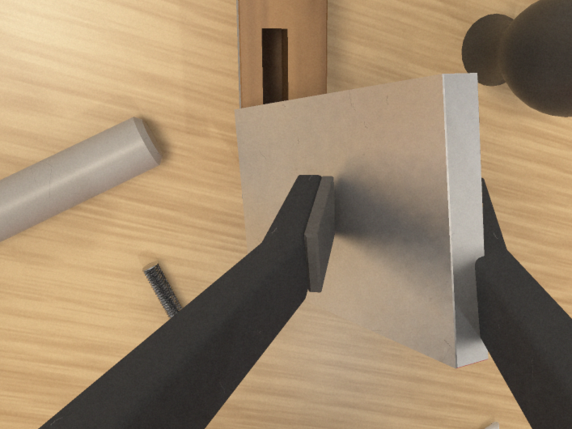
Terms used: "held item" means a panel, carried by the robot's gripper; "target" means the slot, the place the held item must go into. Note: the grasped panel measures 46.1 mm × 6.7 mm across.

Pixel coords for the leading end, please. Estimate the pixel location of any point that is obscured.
[253, 192]
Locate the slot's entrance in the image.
[275, 113]
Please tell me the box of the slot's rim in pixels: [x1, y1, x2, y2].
[261, 28, 289, 193]
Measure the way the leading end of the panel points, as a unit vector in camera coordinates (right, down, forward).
[-0.49, -0.10, 0.87]
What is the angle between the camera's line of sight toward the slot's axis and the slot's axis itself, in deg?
7°
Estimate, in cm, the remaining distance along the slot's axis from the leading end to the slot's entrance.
Can't tell exactly from nearly end-on: probably 0.00 to 1.30 cm. A side view would settle it.
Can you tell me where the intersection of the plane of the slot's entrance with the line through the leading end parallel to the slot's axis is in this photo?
[253, 185]
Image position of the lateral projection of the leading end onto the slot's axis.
[277, 117]
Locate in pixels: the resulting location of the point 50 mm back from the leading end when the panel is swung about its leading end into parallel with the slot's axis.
[255, 248]
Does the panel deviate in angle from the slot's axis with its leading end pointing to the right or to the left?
left
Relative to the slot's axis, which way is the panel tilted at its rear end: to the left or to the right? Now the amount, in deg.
right, 21°
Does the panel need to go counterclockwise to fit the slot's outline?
No
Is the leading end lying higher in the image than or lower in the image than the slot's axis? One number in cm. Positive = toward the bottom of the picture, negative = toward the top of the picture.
+2.06
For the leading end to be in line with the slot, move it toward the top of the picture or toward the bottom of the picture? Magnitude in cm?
up, 2.06 cm
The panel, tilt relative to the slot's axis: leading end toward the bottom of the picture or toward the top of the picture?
down
